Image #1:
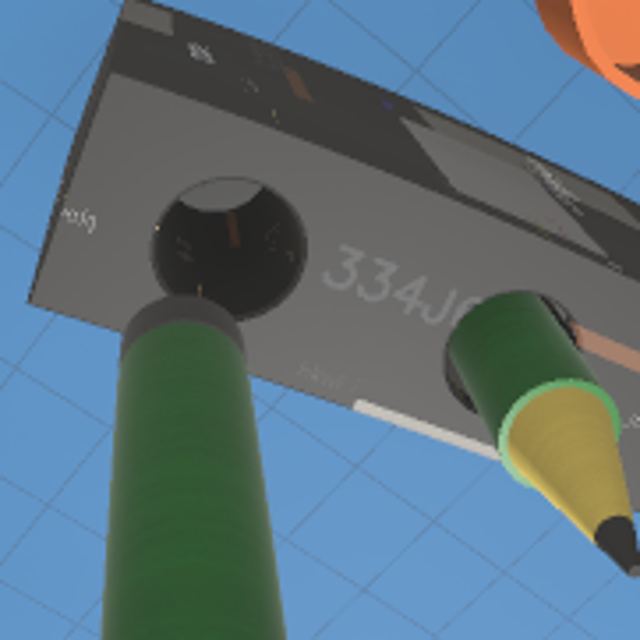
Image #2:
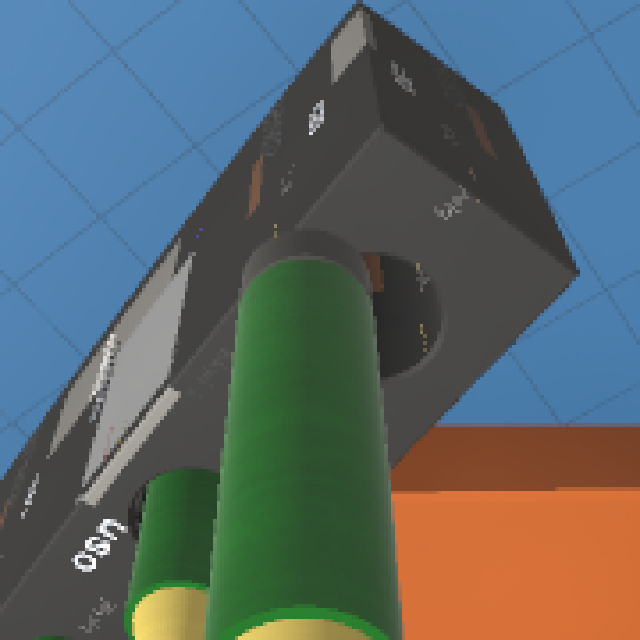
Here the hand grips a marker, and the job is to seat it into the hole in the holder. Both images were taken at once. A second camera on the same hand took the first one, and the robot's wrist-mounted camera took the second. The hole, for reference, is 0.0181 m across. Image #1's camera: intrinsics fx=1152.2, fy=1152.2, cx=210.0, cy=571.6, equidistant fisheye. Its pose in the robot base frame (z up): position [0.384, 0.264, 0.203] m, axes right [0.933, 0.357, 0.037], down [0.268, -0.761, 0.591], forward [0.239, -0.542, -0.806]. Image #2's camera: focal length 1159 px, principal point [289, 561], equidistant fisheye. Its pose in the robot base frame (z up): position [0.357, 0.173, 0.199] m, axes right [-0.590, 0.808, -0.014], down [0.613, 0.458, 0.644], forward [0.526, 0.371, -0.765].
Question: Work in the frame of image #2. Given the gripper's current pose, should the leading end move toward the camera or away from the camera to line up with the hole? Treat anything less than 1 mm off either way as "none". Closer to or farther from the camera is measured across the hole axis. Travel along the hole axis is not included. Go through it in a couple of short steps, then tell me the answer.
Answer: Image #2: leading end at [306, 283], hole at [371, 321]
Image #1: leading end at [182, 349], hole at [229, 251]
Let g be the gap along the axis, d the offset away from image #2's camera, and s the offset to the right in image #2
s ≈ -7.7 mm
In image #2 it looks -5.1 mm out along the axis: 0.47 g + 0.88 d + 0.05 s = -5.1
In image #1 it looks -7.4 mm across the axis (right is positive): 0.98 d - 0.19 s = -7.4
Solving: g = 6.9 mm, d = -9.0 mm
Answer: Away

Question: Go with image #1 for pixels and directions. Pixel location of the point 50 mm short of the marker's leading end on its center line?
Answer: [191, 602]

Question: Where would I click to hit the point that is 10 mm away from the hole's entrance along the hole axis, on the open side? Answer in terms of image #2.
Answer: [375, 360]

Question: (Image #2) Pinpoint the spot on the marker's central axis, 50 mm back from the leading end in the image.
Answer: [304, 556]

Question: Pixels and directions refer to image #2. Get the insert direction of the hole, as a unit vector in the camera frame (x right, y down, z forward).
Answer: [0.01, -0.64, 0.77]

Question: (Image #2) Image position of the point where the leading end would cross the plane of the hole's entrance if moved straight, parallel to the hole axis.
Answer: [306, 260]

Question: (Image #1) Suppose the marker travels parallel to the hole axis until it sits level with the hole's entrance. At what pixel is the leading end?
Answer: [181, 327]

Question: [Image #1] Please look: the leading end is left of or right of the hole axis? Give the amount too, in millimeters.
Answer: Left, 6.7 mm

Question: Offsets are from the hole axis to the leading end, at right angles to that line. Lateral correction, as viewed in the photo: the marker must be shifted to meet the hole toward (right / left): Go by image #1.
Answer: Right
